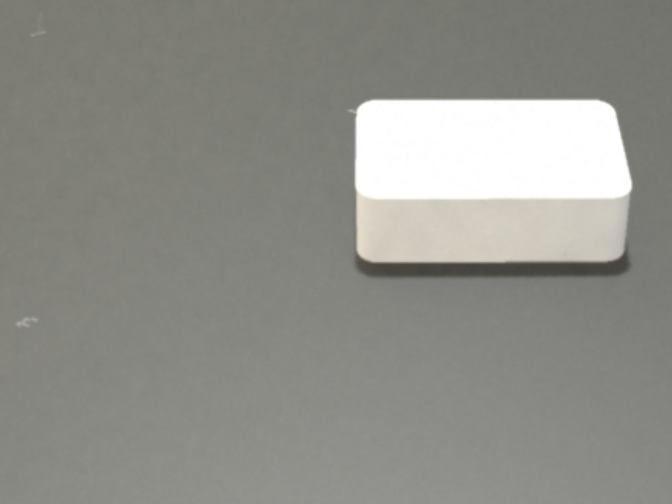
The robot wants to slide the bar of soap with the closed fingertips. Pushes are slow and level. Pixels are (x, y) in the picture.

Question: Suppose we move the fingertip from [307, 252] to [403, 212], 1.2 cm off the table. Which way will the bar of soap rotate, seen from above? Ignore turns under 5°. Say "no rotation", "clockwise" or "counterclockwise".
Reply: no rotation
